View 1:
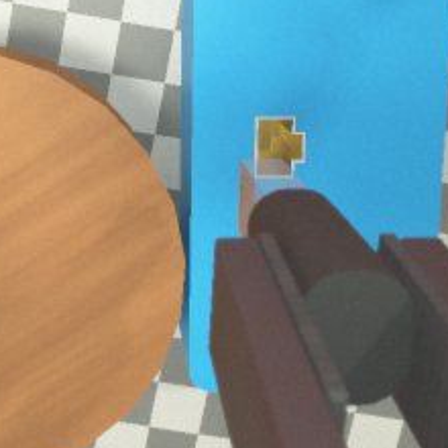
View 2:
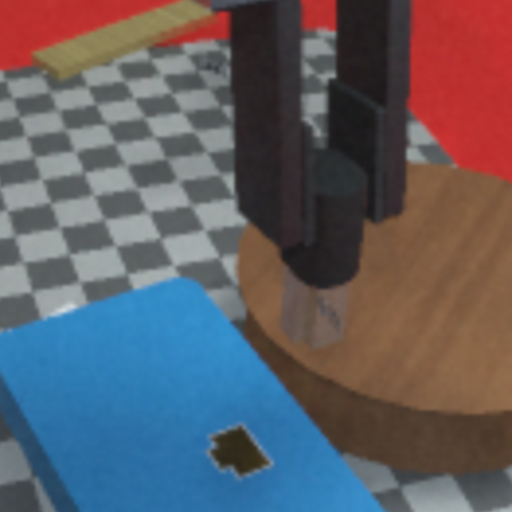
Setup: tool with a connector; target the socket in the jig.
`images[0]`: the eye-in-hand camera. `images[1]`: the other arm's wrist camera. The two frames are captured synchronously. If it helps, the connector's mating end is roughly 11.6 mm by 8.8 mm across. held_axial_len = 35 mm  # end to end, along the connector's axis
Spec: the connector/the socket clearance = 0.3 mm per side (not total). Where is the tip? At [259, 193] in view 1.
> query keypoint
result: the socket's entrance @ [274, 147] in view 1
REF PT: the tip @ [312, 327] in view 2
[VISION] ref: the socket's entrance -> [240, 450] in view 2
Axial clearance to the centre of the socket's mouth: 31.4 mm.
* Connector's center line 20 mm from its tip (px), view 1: [303, 261]
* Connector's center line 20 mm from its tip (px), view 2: [320, 240]
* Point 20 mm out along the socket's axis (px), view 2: [244, 378]
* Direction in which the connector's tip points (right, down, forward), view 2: [0.00, 0.73, 0.68]
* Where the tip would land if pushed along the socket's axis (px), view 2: [300, 443]
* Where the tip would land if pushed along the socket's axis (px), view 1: [218, 130]
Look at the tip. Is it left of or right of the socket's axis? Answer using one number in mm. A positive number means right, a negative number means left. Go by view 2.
12.0
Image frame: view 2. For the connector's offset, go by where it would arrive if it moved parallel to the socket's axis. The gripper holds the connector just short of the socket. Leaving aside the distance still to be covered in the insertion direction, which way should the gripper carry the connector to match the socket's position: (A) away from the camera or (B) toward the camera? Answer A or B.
B
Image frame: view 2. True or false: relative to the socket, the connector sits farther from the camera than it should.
True
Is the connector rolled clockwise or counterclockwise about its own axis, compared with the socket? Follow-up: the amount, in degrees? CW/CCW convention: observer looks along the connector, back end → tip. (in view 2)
Clockwise, 1°
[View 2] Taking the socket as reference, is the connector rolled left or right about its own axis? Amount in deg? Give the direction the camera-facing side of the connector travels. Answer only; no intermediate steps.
Left, 1°
